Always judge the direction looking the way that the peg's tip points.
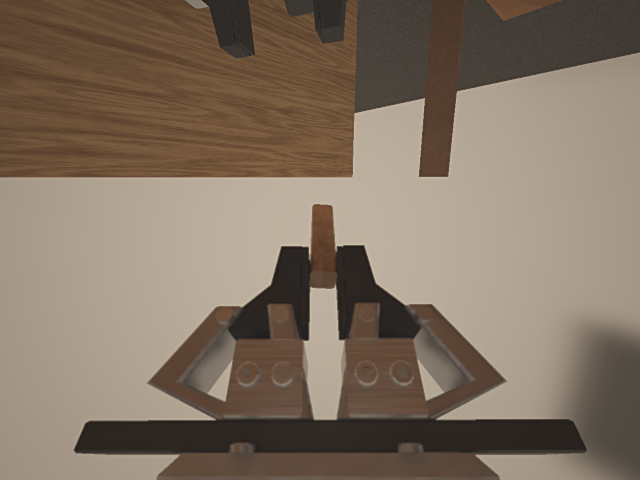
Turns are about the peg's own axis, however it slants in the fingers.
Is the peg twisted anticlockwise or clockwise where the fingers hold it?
clockwise
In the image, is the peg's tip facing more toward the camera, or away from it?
away
